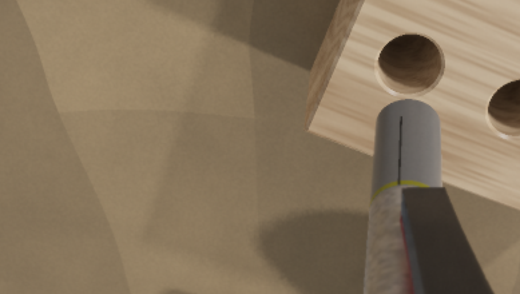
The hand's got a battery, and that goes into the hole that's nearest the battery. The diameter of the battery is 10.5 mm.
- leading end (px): (407, 124)
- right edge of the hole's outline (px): (441, 61)
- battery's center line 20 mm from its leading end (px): (405, 207)
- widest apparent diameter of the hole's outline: 65 px
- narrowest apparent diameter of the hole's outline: 59 px
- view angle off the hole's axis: 23°
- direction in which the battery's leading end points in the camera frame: [0.09, -0.70, 0.70]
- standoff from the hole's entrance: 23 mm
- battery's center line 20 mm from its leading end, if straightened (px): (415, 189)
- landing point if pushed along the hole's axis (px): (401, 67)
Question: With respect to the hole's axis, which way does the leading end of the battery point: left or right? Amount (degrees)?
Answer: 5° right
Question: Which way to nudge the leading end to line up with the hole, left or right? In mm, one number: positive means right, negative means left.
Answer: 1
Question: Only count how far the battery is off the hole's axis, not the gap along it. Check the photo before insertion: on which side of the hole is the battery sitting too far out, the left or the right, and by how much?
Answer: The left, 1 mm
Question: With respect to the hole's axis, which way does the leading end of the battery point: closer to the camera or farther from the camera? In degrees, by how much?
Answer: 9° closer
